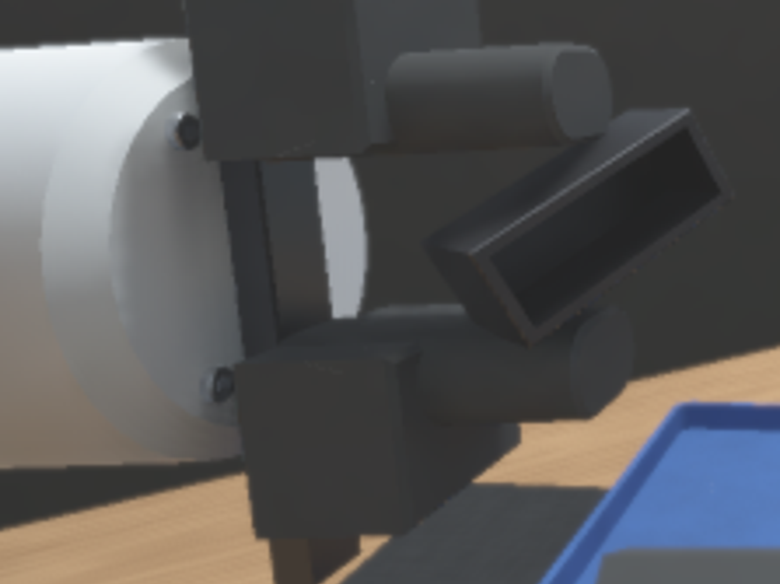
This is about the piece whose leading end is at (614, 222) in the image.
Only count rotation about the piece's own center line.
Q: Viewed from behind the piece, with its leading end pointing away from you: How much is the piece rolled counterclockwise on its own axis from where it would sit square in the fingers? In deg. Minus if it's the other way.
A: -26
